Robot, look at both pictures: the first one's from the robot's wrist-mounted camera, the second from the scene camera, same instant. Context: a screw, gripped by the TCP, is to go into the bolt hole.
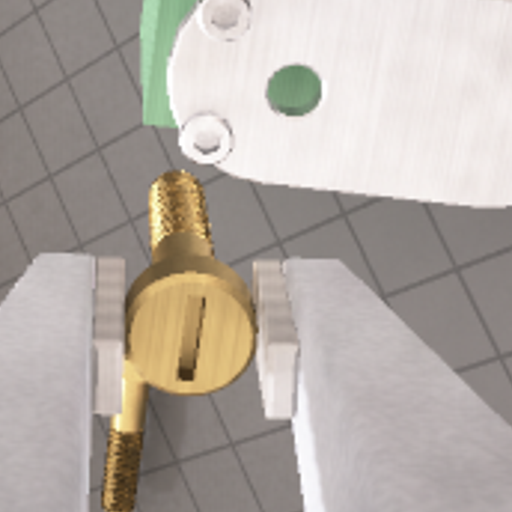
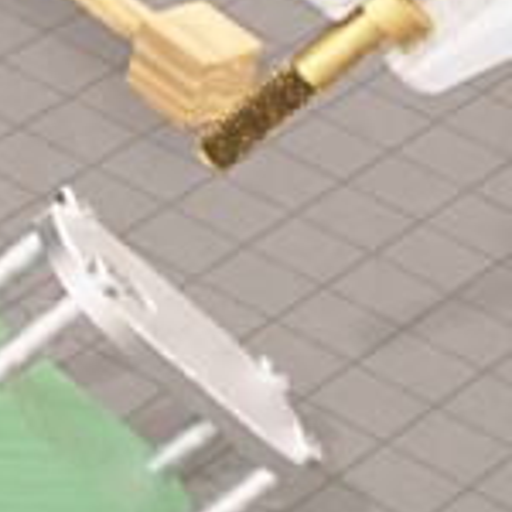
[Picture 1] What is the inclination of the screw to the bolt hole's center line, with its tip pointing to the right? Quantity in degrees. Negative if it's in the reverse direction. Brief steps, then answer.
Tip at (176, 195)
30 mm back along its center line: (190, 329)
If it were straight, that would be at (187, 337)
The difference has a component of 4.8 px to the right
At about 11.81 px/mm, that's 4.8 / 11.81 = 0.4 mm
Its rear end leans asin(0.4 / 30) = 1° that way, so its tip points to the left
So: -1
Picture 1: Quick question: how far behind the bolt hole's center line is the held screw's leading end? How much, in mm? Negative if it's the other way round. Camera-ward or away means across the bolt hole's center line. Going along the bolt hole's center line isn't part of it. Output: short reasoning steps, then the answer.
Picture 1: tip at (176, 195), bolt hole at (295, 92)
Picture 2: tip at (206, 157), bolt hole at (136, 292)
Let g be the gap along the axis, d the offset away from picture 1's camera, and s the offset to the right in picture 1
s ≈ -15.2 mm
In picture 1 it looks 6.5 mm out along the axis: 0.35 g + 0.93 d + 0.12 s = 6.5
In picture 2 it looks 17.5 mm out along the axis: 0.98 g - 0.12 d + 0.18 s = 17.5
Solving: g = 20.8 mm, d = 1.1 mm
So: 1.1
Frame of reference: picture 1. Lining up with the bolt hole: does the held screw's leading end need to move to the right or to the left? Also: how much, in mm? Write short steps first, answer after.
Tip at (176, 195), bolt hole at (295, 92)
Gap along the axis ≈ 20.8 mm
Pushed straight in, it lands at (170, 125)
Its miss has a component of 129.0 px to the left
Scale that way ≈ 8.49 px/mm
Offset = 129.0 / 8.49 = 15.2 mm
So: Right, 15.2 mm
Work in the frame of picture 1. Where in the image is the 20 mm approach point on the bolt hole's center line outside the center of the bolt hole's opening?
(317, 155)
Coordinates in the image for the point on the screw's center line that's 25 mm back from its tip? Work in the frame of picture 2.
(362, 28)
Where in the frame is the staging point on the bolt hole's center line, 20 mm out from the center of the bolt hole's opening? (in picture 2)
(257, 195)
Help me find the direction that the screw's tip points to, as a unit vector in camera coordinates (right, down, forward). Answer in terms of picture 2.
[-0.69, 0.65, 0.34]
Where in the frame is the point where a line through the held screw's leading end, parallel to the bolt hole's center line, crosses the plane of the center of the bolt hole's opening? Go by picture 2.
(79, 260)
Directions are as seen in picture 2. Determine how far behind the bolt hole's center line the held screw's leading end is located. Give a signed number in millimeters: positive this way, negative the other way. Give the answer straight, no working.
-13.1
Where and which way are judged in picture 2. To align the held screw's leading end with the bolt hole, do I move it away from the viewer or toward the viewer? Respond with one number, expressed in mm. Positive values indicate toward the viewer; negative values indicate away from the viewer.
-13.1
